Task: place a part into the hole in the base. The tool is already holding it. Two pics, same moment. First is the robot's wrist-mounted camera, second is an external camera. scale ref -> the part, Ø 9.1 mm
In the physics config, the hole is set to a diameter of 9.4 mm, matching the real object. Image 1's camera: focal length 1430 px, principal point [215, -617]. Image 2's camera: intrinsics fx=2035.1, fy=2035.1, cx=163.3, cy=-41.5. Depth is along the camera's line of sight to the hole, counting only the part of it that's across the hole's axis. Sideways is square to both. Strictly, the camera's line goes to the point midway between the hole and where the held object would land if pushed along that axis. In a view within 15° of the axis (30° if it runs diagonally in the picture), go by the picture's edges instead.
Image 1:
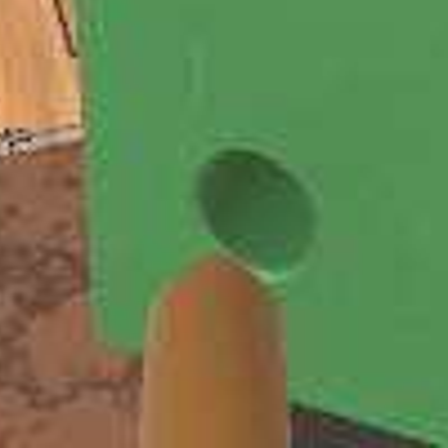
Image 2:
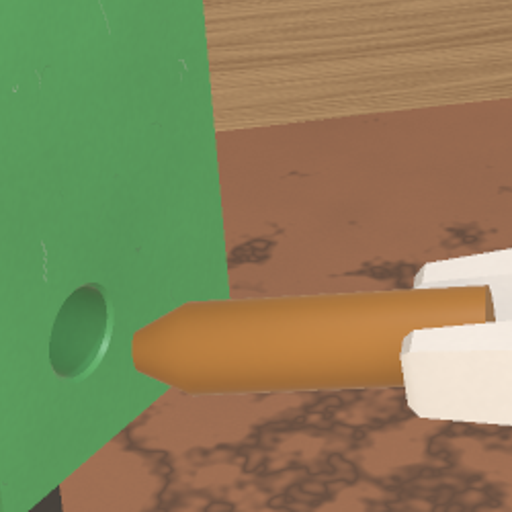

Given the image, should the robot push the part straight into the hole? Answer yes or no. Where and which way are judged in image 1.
No. Tilt the part's tail end 18 degrees left and 18 degrees farther from the camera, pivoting on its tip. Then slide it straight in.
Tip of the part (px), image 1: [215, 277]
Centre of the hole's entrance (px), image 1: [254, 215]
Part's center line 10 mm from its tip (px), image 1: [215, 376]
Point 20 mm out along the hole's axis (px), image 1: [129, 419]
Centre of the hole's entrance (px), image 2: [82, 333]
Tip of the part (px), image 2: [137, 351]
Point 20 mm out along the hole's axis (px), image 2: [247, 387]
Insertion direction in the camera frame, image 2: [-0.81, -0.15, 0.57]
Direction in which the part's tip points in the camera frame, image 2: [-0.96, 0.10, 0.25]
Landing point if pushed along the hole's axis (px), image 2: [81, 333]
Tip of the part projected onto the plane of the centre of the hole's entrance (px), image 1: [253, 214]
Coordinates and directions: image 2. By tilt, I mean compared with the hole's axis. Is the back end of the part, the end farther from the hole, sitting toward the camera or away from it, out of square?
Away from it
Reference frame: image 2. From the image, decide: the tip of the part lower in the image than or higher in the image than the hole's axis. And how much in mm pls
0 mm
